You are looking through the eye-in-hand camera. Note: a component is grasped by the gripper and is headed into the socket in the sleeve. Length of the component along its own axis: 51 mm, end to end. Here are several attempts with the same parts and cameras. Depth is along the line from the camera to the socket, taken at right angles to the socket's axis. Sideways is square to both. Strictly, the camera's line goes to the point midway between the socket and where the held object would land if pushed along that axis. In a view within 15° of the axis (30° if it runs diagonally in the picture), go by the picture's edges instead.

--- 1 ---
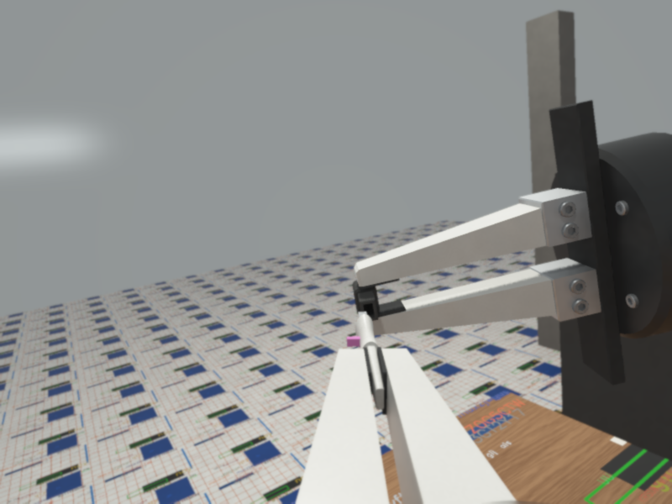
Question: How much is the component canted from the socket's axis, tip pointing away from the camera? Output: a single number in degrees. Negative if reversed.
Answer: -2
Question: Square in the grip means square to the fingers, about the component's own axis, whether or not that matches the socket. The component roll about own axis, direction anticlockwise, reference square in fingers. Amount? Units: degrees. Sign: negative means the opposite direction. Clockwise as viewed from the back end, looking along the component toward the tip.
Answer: 0
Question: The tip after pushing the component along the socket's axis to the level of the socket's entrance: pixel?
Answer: x=361, y=312
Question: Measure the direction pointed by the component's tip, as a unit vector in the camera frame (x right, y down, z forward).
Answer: [-0.03, -0.22, 0.98]

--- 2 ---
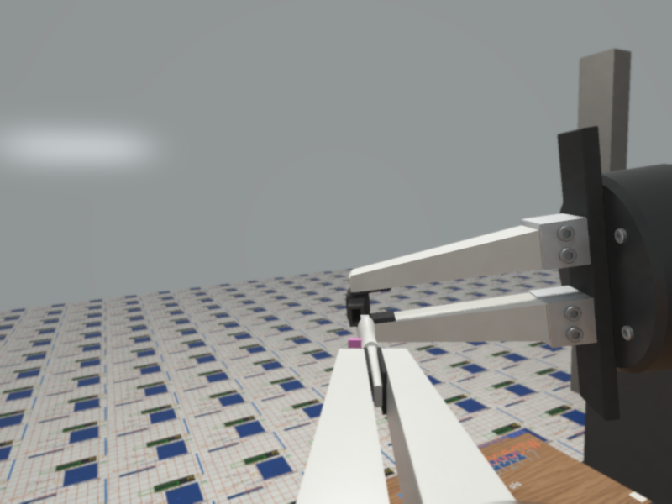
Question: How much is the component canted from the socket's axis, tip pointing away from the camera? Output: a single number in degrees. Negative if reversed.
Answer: -2
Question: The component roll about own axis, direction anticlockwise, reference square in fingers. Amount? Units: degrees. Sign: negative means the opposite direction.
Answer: 0
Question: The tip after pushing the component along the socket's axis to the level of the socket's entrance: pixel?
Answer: x=365, y=315
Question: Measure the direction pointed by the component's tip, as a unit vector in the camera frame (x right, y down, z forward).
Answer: [0.00, -0.18, 0.98]

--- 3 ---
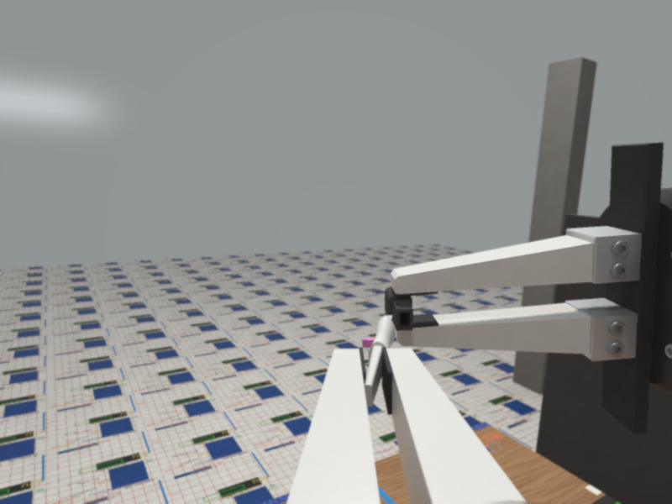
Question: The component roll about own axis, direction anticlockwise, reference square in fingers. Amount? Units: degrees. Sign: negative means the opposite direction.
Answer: 3
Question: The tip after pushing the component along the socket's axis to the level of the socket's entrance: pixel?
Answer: x=388, y=321
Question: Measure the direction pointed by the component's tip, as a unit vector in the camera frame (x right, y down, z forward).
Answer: [0.20, -0.18, 0.96]

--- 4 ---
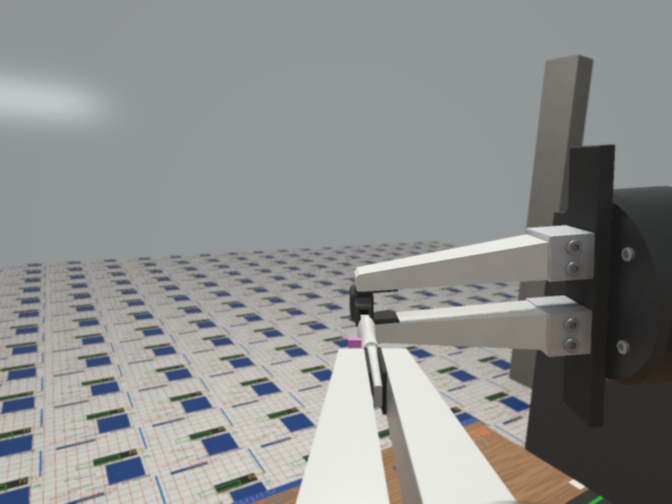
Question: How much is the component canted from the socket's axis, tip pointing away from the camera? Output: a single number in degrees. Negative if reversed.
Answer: 0
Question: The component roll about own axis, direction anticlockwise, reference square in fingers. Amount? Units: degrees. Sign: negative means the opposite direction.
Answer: 0
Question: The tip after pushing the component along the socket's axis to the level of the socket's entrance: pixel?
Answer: x=363, y=316
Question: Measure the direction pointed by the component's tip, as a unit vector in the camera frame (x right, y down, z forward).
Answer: [0.00, -0.18, 0.98]
